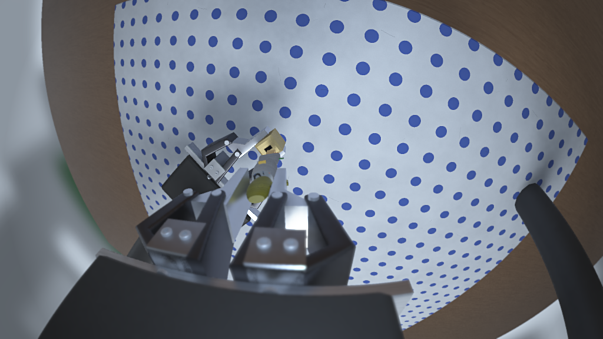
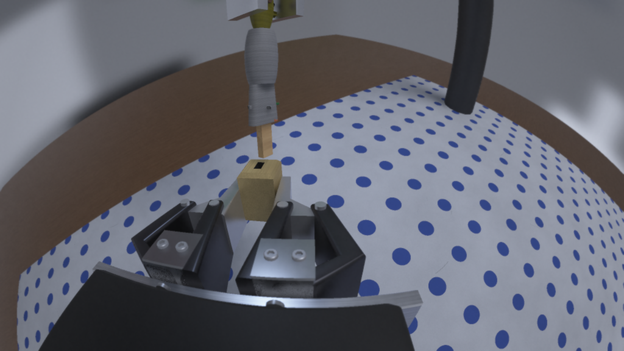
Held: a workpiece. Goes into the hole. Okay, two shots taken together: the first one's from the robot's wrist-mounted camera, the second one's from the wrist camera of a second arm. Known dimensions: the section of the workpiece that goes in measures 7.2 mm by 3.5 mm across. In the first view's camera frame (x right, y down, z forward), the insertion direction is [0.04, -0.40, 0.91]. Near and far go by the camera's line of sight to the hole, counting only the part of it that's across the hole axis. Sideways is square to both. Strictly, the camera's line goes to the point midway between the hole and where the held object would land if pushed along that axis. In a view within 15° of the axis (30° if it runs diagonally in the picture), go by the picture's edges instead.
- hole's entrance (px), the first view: (268, 148)
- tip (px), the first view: (271, 151)
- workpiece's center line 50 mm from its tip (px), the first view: (264, 172)
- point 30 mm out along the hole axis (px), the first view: (261, 160)
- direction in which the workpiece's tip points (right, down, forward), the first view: [-0.04, -0.36, 0.93]
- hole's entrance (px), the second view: (259, 165)
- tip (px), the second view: (265, 155)
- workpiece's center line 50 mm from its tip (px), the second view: (261, 54)
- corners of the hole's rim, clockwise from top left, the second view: (257, 162), (264, 162), (260, 168), (253, 168)
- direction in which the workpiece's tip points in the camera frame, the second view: [0.00, 0.92, 0.40]
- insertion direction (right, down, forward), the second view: [0.01, 0.88, 0.48]
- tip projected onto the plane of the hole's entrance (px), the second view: (266, 163)
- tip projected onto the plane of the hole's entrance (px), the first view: (272, 150)
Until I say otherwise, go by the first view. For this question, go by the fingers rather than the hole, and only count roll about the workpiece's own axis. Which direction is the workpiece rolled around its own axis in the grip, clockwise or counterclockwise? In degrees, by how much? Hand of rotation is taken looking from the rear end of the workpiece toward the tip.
Can't tell exactly from this view: probably between 16.0° clockwise and 16.0° counterclockwise. I'd look again from closer, or from another side.
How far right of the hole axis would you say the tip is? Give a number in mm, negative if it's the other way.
4.0
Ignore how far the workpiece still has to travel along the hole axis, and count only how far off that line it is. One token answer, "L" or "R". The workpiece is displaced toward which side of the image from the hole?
R
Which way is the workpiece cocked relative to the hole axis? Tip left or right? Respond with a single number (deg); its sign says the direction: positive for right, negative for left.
-2.2
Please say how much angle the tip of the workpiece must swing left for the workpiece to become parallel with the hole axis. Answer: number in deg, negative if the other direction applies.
-2.2
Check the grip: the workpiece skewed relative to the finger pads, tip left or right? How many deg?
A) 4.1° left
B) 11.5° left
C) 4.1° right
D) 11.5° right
A
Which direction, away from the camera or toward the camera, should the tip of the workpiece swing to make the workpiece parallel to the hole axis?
toward
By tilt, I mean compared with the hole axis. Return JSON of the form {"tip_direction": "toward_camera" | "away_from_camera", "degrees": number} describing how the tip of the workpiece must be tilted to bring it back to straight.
{"tip_direction": "toward_camera", "degrees": 4.5}
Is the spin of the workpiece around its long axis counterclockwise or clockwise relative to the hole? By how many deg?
Can't tell exactly from this view: somewhere between 37.0° clockwise and 5.0° clockwise. I'd look again from closer, or from another side.
